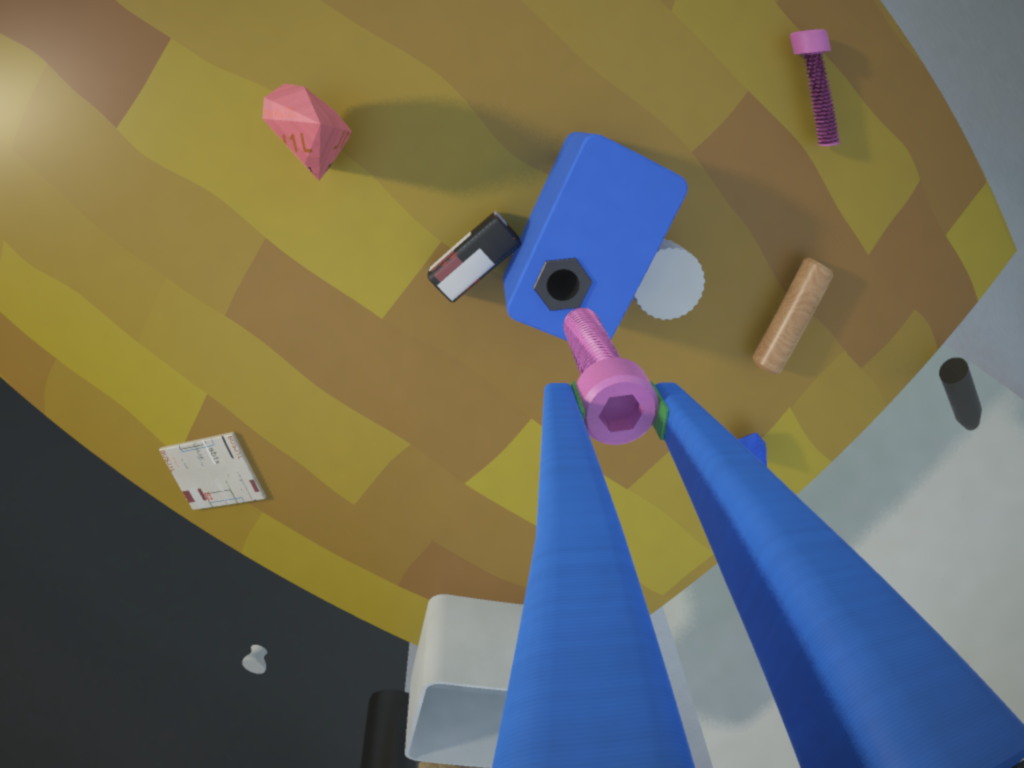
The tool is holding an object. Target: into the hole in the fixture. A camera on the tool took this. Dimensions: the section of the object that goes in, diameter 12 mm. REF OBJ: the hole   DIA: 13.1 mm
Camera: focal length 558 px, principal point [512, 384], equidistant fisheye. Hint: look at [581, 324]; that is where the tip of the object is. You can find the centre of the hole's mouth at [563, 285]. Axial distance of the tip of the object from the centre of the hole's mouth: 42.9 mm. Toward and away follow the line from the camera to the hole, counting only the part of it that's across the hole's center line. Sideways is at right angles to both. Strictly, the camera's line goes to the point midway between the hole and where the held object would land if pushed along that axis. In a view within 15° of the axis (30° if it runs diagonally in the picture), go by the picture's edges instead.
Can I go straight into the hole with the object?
Yes. It's lined up and straight, so guide it straight in.
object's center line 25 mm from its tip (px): [596, 356]
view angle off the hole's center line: 18°
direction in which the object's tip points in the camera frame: [-0.05, -0.45, 0.89]
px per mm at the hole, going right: 2.6
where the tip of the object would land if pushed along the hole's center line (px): [563, 285]
